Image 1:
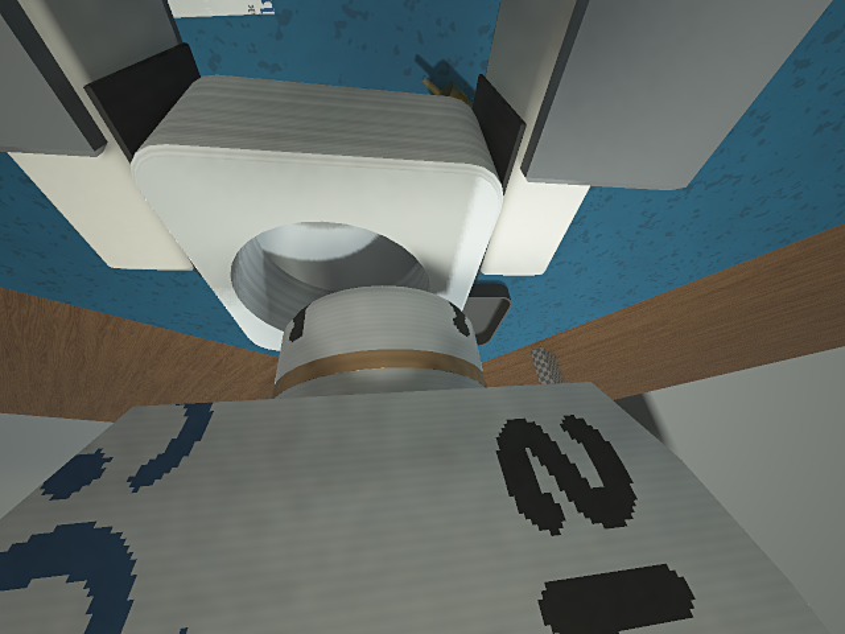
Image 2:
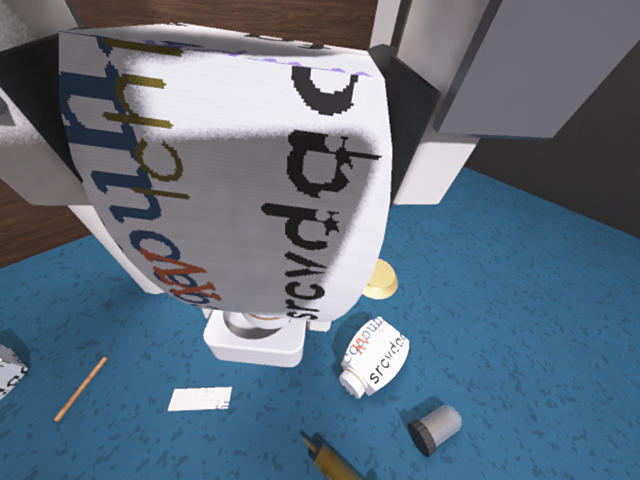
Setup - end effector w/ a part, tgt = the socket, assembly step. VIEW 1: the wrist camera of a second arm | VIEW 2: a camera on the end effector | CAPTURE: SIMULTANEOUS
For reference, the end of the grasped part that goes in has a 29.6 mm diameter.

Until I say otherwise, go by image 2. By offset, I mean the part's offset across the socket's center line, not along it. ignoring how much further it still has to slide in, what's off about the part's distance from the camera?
it's too close
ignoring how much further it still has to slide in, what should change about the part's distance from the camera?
make it farther
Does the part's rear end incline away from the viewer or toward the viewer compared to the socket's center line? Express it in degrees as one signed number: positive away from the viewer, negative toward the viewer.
-1
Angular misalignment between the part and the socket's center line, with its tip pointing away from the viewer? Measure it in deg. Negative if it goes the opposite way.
+1
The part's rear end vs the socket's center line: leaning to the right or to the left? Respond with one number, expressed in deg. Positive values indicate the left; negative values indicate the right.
-1
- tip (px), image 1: (382, 340)
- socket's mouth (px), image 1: (338, 298)
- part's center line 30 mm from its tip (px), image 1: (389, 577)
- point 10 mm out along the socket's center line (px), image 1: (333, 349)
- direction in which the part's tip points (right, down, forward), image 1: [-0.09, -0.84, 0.53]
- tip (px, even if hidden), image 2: (273, 298)
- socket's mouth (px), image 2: (258, 305)
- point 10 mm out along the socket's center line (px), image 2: (256, 294)
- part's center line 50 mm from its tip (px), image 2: (267, 211)
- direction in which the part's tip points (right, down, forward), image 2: [-0.11, 0.69, 0.71]
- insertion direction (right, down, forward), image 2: [-0.09, 0.70, 0.71]
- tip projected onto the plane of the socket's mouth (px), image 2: (274, 307)
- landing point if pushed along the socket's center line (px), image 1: (382, 299)
